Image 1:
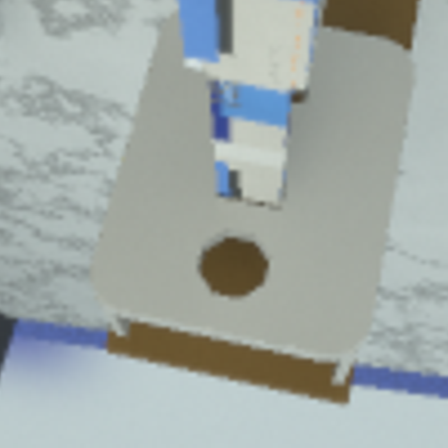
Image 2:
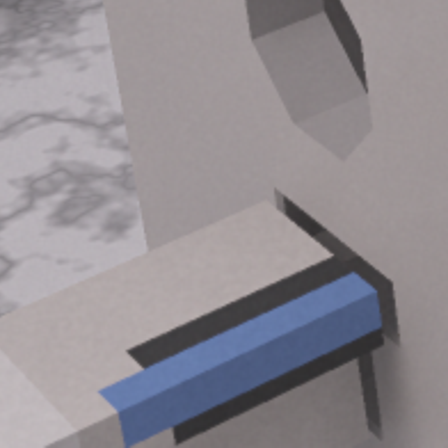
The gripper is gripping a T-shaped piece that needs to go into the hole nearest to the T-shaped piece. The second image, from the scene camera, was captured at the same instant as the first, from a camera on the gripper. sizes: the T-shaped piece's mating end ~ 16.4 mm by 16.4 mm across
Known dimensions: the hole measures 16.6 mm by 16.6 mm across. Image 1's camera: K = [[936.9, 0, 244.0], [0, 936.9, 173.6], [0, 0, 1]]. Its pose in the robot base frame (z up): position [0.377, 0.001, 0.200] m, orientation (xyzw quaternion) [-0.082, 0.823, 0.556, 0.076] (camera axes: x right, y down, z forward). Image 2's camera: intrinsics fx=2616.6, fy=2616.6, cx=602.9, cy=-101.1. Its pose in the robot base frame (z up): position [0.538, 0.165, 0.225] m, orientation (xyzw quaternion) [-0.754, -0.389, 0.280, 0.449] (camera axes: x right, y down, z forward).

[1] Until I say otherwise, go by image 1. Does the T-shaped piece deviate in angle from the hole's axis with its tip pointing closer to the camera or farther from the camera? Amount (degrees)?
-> Closer, 0.6°
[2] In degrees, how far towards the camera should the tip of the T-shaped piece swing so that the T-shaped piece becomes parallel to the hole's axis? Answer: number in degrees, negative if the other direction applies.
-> -0.6
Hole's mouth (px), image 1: [255, 172]
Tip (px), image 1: [255, 171]
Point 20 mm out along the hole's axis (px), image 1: [255, 141]
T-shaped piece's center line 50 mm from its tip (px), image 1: [257, 79]
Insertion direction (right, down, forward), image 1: [0.01, 0.38, 0.92]
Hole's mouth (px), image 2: [344, 328]
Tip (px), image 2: [333, 332]
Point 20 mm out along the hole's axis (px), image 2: [111, 436]
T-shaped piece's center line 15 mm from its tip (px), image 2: [160, 415]
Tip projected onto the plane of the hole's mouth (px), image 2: [344, 327]
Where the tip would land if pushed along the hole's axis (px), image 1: [255, 172]
